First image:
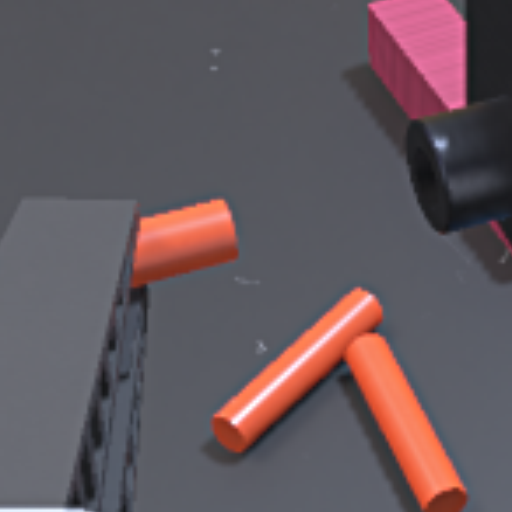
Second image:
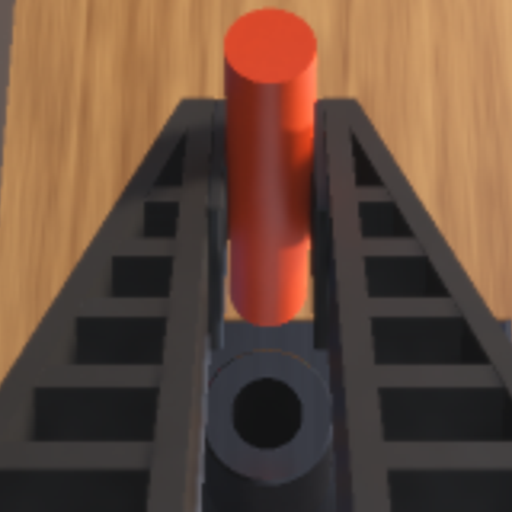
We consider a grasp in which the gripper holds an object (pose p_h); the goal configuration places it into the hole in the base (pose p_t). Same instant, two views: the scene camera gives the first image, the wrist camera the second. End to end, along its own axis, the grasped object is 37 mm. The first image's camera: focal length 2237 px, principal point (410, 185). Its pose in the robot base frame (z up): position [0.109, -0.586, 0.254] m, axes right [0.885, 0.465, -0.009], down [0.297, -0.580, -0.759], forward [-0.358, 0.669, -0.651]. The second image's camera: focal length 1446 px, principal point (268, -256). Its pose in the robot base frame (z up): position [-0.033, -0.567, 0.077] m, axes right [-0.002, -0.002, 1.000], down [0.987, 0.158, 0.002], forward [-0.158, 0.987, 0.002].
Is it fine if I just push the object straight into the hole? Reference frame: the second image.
Yes. It's lined up and straight, so slide it straight in.

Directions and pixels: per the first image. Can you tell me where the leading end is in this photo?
(227, 230)

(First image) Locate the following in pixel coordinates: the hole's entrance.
(426, 177)

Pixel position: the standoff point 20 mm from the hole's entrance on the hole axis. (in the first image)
(270, 218)

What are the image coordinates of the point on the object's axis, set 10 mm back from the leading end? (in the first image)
(146, 251)

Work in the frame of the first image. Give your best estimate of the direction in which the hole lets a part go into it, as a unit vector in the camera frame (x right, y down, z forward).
[0.93, -0.25, 0.27]

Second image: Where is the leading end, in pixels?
(267, 289)

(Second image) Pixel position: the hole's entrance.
(267, 413)

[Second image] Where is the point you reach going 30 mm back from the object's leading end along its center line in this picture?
(269, 100)

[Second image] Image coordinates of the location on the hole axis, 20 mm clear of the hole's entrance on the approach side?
(267, 318)

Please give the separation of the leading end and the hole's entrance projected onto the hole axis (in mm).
25.3 mm

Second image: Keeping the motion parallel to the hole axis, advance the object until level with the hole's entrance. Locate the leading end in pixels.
(267, 412)

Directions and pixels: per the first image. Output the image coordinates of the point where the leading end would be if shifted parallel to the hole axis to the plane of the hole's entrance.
(426, 177)
